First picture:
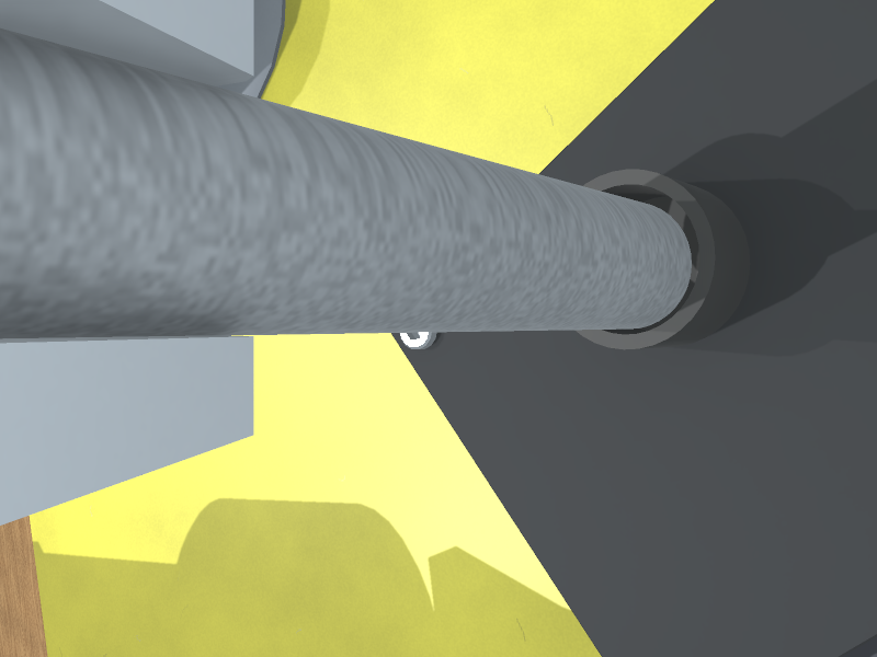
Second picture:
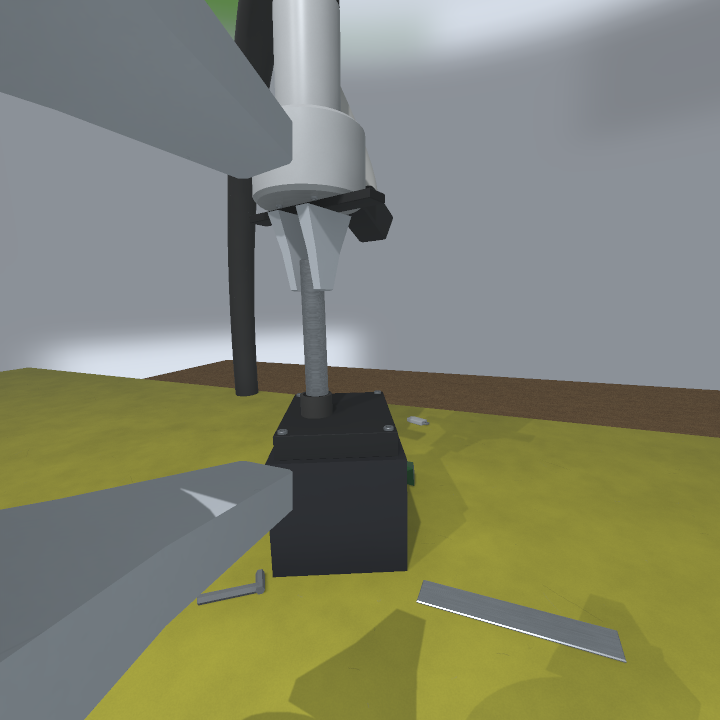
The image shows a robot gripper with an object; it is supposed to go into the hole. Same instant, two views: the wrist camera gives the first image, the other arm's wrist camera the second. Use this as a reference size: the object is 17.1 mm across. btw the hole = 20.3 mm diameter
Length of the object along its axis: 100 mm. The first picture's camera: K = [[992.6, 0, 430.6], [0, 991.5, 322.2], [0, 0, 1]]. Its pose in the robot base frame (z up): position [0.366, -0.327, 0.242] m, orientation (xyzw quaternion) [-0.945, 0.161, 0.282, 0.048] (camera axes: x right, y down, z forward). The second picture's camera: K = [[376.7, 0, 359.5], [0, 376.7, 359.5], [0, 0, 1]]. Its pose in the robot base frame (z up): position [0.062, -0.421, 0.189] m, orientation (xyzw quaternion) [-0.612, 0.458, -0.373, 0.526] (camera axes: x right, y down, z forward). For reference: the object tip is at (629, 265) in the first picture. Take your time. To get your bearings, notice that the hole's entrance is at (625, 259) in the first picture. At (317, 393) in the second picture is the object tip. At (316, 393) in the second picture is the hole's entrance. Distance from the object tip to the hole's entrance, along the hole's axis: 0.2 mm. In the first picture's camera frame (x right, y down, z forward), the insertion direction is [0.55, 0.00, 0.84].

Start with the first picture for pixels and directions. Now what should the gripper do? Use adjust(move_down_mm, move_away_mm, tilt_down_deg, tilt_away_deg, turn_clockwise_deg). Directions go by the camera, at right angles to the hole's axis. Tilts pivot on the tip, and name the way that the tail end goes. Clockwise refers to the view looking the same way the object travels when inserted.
adjust(-0.7, 0.7, 0, 0, 0)
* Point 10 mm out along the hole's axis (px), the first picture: (595, 255)
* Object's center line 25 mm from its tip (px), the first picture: (545, 255)
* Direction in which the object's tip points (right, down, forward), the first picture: [0.55, 0.00, 0.84]
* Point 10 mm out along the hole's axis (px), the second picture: (315, 381)
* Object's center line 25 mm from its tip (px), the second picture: (315, 361)
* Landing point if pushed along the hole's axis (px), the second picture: (317, 393)
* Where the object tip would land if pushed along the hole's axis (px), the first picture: (629, 265)
